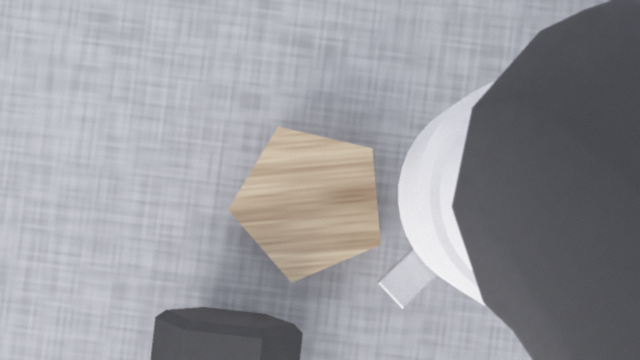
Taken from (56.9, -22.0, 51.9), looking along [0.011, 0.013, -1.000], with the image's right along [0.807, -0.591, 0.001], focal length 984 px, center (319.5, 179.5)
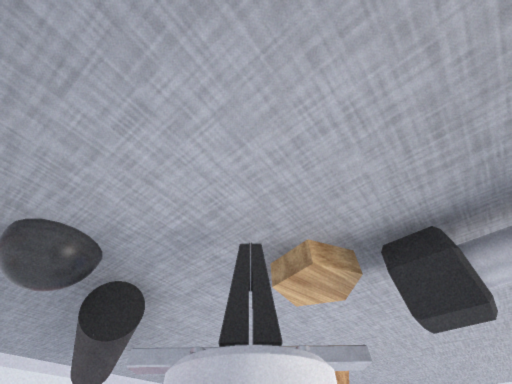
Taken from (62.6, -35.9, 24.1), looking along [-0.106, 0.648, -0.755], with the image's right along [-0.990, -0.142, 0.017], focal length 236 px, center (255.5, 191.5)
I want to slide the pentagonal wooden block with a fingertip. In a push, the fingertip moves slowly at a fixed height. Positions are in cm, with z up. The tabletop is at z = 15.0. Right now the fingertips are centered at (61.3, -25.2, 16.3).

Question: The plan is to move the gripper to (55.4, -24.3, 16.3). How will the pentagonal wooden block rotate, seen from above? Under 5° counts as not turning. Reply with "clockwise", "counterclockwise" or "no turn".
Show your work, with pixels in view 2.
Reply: The push goes from (250, 247) to (344, 263).
In view 2, it goes mostly right.
The center of mass is at (314, 275). Projected to the push's height, it's at (316, 281).
The push's line passes above the center of mass.
Pushing right, above the center of mass, turns it clockwise.
Answer: clockwise
